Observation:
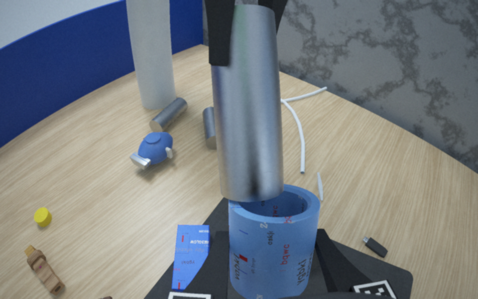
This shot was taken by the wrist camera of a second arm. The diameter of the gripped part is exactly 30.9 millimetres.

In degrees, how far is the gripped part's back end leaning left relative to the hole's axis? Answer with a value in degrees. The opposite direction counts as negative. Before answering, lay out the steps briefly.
Tip at [252, 189]
50 mm back along its center line: [245, 85]
If it were straight, that would be at [253, 84]
The difference has a component of 7.7 px left
At about 2.21 px/mm, that's 7.7 / 2.21 = 3.5 mm
Its back end leans asin(3.5 / 50) = 4° that way, so its tip points right
So: 4

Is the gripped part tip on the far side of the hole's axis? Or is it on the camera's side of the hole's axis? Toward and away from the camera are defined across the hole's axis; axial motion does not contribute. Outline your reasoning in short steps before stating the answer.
Tip at [252, 189], hole at [274, 199]
Gap along the axis ≈ 2.1 mm
Pushed straight in, it lands at [252, 193]
Its miss has a component of 5.1 px away from the camera
Scale that way ≈ 0.85 px/mm
Offset = 5.1 / 0.85 = 6.0 mm
So: Far side

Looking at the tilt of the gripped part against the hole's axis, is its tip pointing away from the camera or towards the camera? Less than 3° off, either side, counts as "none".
none
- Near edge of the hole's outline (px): [275, 215]
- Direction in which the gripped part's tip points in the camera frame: [0.07, 0.98, 0.21]
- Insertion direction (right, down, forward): [0.00, 0.97, 0.25]
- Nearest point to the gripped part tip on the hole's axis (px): [274, 195]
